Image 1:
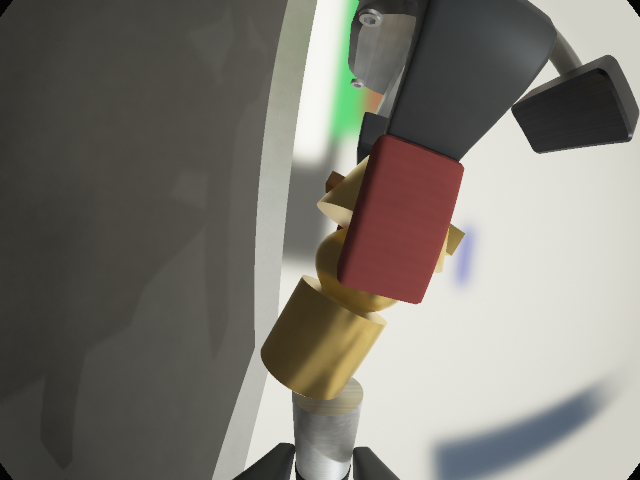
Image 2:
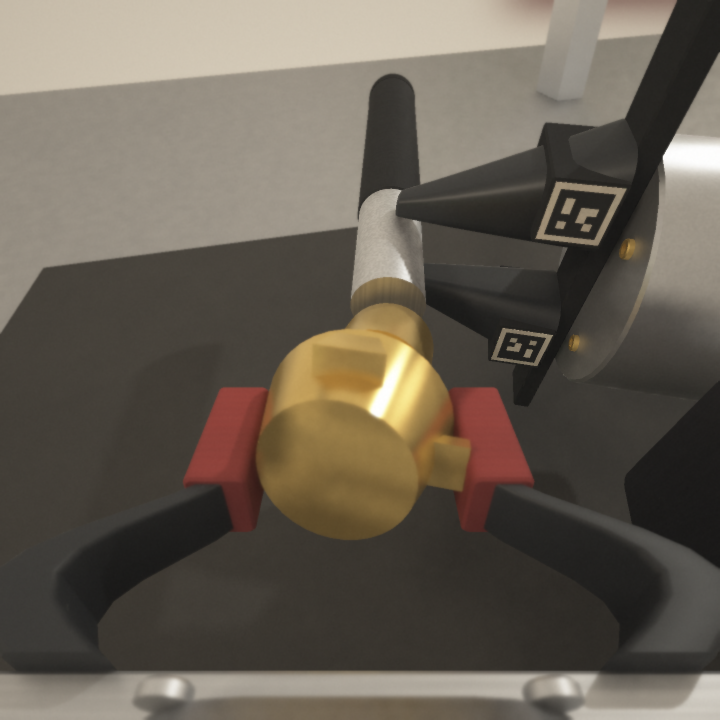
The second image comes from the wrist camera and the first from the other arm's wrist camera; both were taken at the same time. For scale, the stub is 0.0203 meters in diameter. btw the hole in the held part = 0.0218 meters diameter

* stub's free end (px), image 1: (327, 391)
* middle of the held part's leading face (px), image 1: (301, 369)
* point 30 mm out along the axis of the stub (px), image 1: (332, 295)
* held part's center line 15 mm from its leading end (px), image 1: (329, 325)
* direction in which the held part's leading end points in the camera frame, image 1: [-0.49, 0.87, -0.03]
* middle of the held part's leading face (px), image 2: (387, 346)
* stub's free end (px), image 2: (387, 306)
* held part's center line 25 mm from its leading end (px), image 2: (371, 385)
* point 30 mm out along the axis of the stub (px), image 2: (386, 398)
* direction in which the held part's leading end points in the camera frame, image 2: [0.20, -0.37, 0.91]
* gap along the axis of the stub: 8 mm
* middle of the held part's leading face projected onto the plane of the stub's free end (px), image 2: (388, 325)
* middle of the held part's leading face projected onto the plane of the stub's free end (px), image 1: (301, 390)

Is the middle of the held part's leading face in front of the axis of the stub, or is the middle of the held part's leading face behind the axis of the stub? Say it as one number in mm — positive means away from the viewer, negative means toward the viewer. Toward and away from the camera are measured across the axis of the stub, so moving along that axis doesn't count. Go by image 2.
7

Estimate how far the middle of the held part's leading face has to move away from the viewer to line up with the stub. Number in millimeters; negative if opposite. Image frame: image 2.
-7

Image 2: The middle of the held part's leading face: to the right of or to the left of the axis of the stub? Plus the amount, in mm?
0 mm

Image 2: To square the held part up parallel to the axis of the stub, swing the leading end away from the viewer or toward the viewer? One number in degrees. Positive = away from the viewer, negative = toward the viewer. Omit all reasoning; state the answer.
-28.0

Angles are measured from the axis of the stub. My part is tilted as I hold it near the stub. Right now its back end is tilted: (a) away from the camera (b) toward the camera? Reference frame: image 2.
b

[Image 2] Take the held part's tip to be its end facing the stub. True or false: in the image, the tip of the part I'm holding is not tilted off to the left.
True

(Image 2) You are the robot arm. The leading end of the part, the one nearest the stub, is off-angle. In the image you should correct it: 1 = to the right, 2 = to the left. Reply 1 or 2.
2
